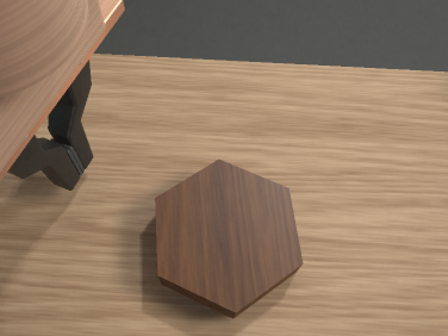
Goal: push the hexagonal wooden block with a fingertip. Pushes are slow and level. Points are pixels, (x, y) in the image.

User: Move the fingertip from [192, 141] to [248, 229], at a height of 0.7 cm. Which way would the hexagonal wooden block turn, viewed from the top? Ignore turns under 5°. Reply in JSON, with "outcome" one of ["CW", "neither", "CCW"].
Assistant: {"outcome": "CW"}

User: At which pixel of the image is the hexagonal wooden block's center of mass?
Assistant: [225, 235]
